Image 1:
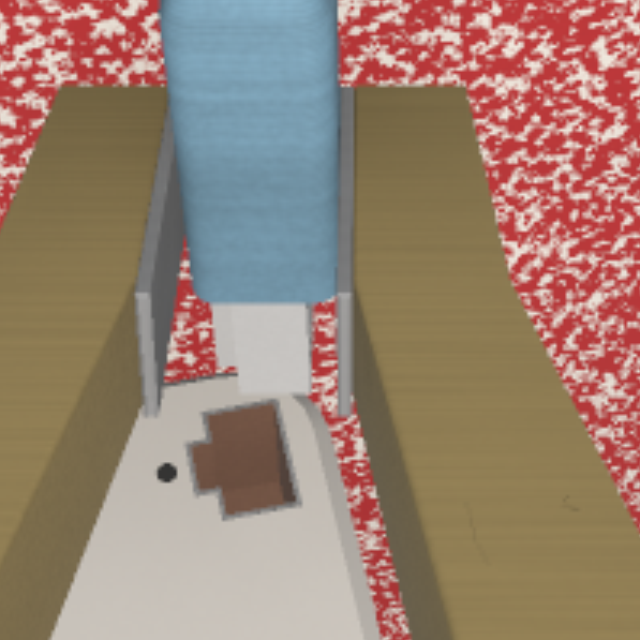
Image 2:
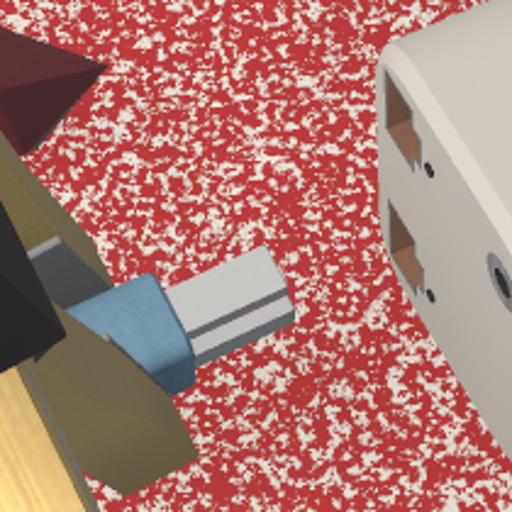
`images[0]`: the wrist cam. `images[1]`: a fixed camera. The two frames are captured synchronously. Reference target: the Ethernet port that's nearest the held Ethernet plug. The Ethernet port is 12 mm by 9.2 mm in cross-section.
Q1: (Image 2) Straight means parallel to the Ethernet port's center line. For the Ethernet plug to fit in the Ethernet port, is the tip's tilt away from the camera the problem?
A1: No
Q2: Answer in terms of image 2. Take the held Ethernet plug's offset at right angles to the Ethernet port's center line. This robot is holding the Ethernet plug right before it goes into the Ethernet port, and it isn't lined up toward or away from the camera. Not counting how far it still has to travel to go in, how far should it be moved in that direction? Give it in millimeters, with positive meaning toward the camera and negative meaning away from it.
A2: +2.6 mm
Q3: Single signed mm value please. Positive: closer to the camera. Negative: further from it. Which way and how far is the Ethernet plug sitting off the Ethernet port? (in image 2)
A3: -2.6
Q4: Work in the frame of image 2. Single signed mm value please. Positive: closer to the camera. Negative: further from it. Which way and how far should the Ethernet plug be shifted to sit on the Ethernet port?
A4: 2.6
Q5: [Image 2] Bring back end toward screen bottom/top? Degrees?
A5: Toward screen top, 2°
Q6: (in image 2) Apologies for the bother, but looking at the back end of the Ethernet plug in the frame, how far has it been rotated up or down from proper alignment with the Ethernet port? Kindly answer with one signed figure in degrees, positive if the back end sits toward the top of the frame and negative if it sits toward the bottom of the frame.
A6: -2°
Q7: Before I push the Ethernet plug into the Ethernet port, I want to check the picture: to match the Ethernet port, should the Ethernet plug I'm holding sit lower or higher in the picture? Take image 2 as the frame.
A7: lower
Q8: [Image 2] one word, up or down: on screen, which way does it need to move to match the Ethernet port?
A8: down
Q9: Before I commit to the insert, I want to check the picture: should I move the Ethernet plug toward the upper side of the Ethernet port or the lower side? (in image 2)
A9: Move it toward the lower side in the picture.
